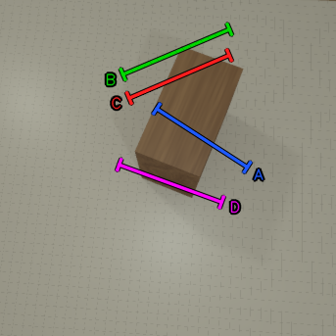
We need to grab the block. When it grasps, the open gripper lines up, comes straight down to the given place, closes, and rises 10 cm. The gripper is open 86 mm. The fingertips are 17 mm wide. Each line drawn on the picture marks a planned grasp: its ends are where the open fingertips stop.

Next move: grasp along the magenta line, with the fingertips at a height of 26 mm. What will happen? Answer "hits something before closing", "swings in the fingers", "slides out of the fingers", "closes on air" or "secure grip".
secure grip
